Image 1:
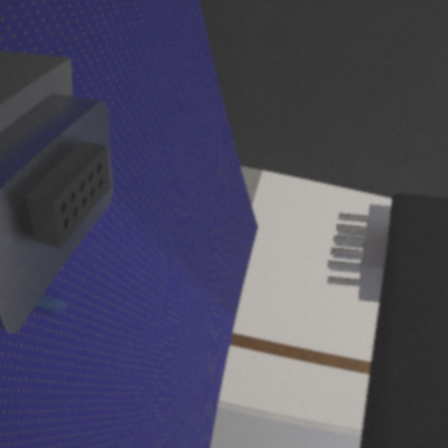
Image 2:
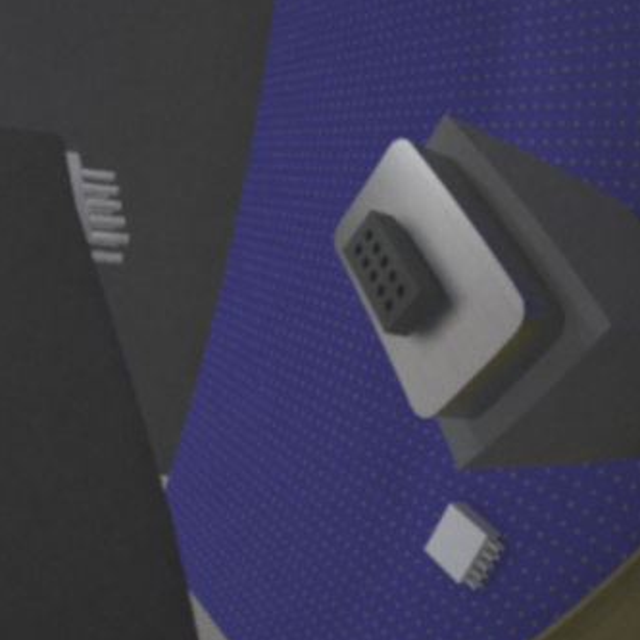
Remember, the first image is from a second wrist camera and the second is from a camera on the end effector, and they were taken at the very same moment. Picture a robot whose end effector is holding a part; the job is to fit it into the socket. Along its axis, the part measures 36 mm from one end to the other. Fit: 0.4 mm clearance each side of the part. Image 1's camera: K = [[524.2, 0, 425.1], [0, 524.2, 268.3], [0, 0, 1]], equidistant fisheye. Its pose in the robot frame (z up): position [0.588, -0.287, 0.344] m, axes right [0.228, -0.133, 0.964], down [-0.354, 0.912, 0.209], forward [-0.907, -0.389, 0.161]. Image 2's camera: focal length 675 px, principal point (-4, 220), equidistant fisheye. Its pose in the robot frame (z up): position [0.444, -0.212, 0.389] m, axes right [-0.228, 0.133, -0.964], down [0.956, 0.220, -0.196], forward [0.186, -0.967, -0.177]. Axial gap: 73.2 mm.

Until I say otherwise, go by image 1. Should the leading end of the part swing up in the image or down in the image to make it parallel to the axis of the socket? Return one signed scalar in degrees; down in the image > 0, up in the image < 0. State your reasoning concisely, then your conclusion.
Leading end at (333, 246)
10 mm back along its center line: (371, 250)
If it were straight, that would be at (371, 254)
The difference has a component of 4.5 px up in the image
At about 3.87 px/mm, that's 4.5 / 3.87 = 1.2 mm
Its rear end leans asin(1.2 / 10) = 7° that way, so its leading end points down in the image
Answer: -7

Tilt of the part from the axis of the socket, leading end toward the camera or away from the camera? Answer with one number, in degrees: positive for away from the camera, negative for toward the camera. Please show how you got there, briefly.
If it were straight, the part would be seen about 89° from end-on
It's seen about 84° from end-on
Its rear end leans 89 - 84 = 5° toward the camera, so its leading end points away from the camera
Answer: 5

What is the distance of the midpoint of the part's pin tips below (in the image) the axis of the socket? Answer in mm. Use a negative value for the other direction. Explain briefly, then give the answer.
Leading end at (333, 246), socket at (83, 194)
Gap along the axis ≈ 73.2 mm
Pushed straight in, it lands at (82, 192)
Its miss has a component of 2.0 px up in the image
Scale that way ≈ 3.62 px/mm
Offset = 2.0 / 3.62 = 0.6 mm
Answer: -0.6

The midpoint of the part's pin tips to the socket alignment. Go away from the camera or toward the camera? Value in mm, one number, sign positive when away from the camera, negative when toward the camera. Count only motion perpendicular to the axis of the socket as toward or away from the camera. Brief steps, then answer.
Image 1: leading end at (333, 246), socket at (83, 194)
Image 2: leading end at (117, 215), socket at (378, 269)
Let g be the gap along the axis, d the offset away from image 1's camera, and s the offset downward in image 1
s ≈ -0.6 mm
In image 1 it looks 63.5 mm out along the axis: 0.88 g + 0.48 d = 63.5
In image 2 it looks 1.2 mm across the axis (down is positive): -0.96 d - 0.27 s = 1.2
Solving: g = 72.7 mm, d = -1.1 mm
Answer: 1.1

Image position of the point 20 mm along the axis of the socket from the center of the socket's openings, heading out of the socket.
(144, 207)

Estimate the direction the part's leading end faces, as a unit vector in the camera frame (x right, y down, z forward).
[-0.99, -0.10, -0.08]

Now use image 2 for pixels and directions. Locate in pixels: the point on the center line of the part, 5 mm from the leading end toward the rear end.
(93, 213)

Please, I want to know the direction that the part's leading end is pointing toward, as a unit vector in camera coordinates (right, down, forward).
[0.99, 0.10, 0.08]

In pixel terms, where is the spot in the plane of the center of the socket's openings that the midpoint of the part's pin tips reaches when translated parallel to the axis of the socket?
(376, 273)

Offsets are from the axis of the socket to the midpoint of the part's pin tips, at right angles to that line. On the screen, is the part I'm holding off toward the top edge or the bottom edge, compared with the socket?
bottom
